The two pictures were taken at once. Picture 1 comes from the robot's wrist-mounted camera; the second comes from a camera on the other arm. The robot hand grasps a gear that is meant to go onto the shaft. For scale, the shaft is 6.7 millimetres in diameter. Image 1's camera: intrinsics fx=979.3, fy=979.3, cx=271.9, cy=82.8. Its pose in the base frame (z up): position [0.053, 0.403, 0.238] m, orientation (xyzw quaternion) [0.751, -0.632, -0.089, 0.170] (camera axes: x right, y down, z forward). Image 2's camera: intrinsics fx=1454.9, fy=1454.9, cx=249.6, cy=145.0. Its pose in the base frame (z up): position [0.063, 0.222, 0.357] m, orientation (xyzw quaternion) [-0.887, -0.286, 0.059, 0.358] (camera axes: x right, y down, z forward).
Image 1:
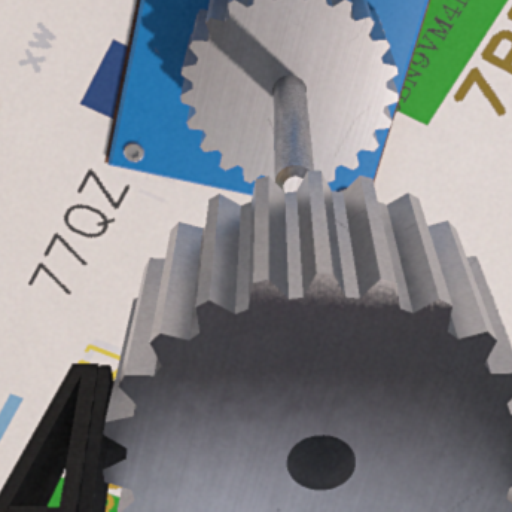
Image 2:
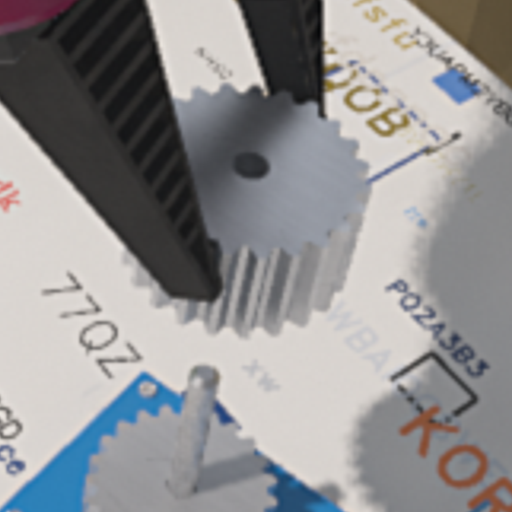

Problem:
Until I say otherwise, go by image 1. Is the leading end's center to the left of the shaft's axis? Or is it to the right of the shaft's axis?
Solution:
Right
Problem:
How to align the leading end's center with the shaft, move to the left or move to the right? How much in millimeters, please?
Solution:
Left, 1.0 mm
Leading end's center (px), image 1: [311, 334]
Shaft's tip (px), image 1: [295, 187]
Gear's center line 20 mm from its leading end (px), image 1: [320, 448]
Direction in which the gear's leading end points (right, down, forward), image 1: [-0.01, -0.35, 0.94]
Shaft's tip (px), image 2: [205, 372]
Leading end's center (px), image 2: [234, 246]
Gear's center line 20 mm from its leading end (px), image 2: [249, 173]
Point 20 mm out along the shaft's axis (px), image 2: [217, 312]
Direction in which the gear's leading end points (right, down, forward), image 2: [-0.15, 0.71, 0.69]
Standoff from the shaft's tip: 41.5 mm
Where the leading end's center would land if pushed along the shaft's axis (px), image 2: [206, 376]
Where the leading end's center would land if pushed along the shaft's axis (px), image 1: [301, 183]
